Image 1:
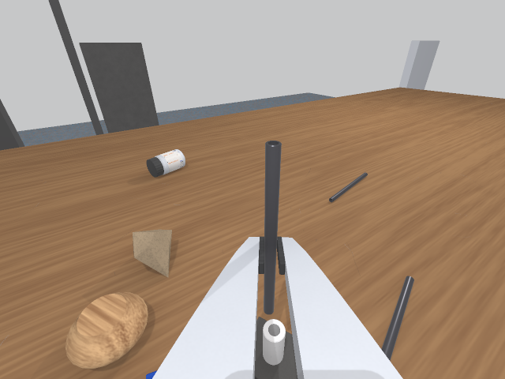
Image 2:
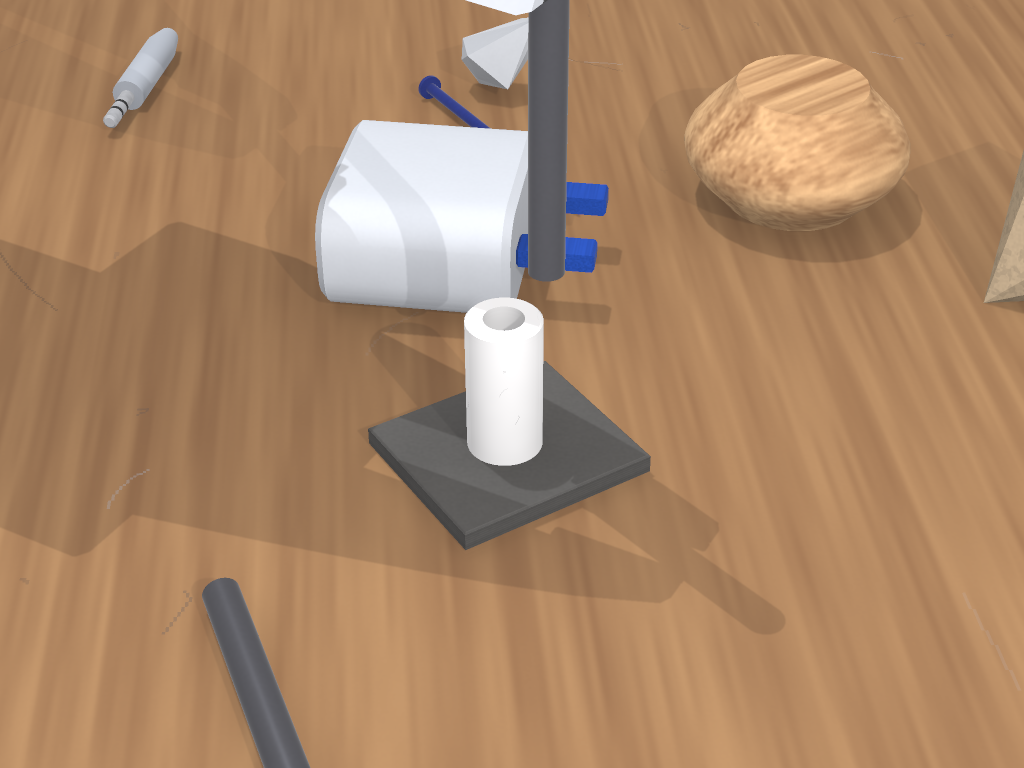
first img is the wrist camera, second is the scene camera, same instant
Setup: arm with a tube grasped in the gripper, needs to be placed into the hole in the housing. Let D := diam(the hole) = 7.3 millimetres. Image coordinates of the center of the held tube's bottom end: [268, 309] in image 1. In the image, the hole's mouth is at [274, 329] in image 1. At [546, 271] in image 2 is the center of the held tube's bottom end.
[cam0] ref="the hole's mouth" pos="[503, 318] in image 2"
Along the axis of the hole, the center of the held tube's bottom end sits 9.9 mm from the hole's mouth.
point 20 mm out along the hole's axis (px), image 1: [275, 309]
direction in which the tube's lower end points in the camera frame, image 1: [0.01, 0.87, 0.50]
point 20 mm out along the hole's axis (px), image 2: [502, 218]
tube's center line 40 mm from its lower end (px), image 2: [548, 54]
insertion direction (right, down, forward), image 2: [0.00, 0.80, 0.60]
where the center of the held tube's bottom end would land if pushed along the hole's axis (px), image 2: [545, 319]
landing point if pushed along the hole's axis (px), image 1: [268, 319]
